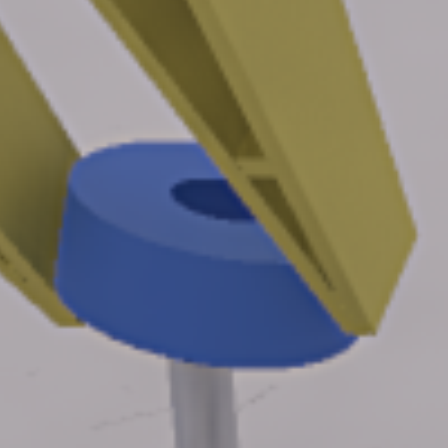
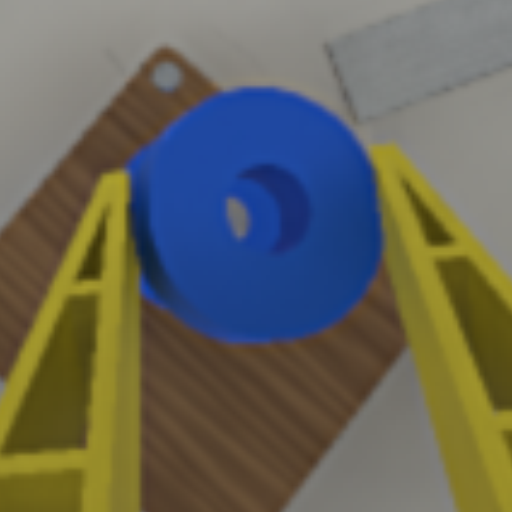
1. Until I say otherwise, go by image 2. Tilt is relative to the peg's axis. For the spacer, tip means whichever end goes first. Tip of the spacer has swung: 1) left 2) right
1
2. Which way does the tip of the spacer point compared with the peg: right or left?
Left
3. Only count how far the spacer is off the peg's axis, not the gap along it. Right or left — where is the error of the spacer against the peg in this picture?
Right
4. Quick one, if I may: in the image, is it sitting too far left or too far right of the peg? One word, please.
right
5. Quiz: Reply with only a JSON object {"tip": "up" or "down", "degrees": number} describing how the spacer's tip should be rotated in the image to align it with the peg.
{"tip": "up", "degrees": 7}
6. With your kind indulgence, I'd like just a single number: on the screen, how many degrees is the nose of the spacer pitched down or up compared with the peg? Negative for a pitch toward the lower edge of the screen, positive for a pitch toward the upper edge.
-7°
